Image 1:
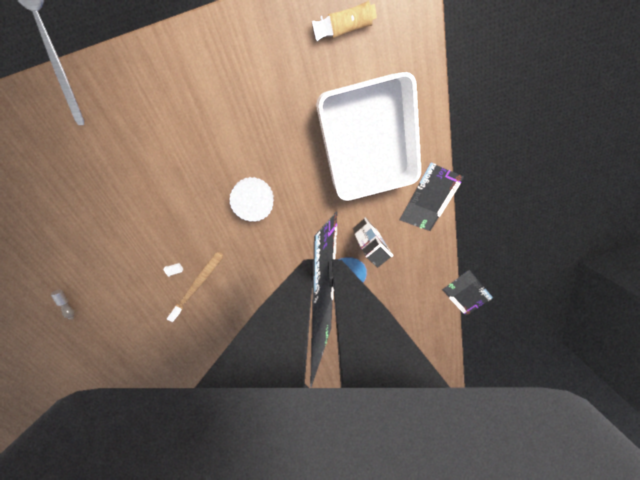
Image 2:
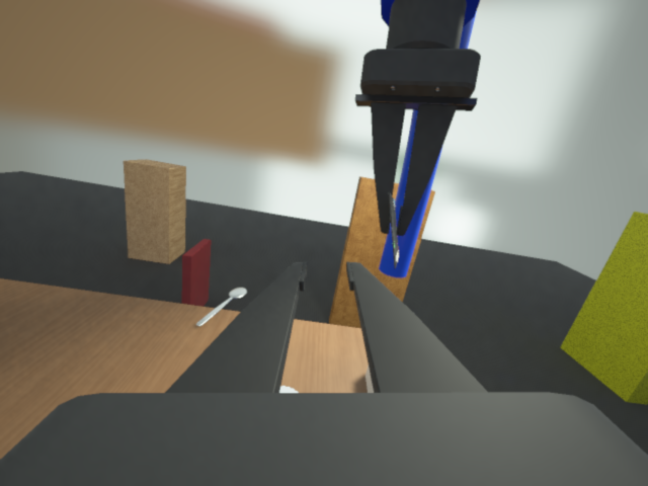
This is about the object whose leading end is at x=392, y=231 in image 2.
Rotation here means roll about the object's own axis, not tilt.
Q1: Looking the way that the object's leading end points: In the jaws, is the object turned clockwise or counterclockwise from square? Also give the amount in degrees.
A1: clockwise, 13°

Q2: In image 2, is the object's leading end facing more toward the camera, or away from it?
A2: toward

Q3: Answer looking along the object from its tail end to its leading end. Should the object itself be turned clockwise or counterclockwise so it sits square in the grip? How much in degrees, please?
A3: counterclockwise, 13°

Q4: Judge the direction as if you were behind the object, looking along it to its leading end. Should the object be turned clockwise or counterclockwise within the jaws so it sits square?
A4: counterclockwise
